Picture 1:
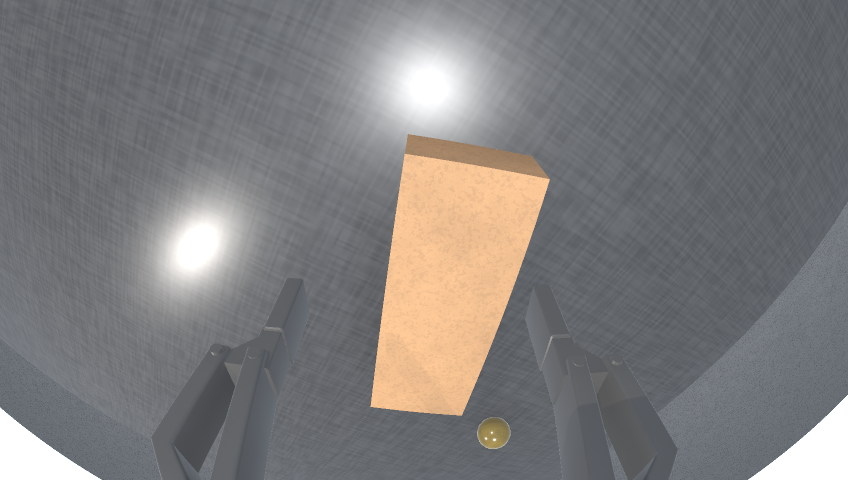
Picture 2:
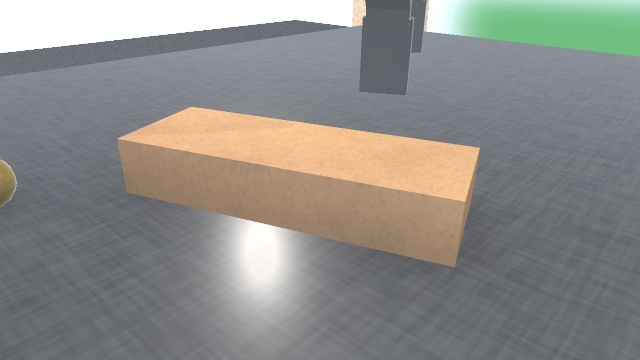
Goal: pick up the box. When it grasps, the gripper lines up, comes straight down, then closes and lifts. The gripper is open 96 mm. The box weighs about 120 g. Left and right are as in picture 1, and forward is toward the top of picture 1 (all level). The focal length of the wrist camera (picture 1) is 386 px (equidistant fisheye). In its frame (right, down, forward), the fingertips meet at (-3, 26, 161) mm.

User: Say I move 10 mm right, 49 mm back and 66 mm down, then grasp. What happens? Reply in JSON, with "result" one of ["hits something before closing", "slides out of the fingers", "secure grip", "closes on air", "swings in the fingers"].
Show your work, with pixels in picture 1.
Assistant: Open fingertips: (360, 292) and (510, 295)
Their height above the table: 12 mm
Way in: clear.
The fingers overlap it by 22 mm from their tips.
Width at the pads: 72 mm
Once gripped, the pads press on it about 5° from head-on.
Weight: about 120 g
Center of mass: (440, 302), 3 mm horizontally from the middle of where it's gripped
The pads can hold that.
Answer: {"result": "secure grip"}
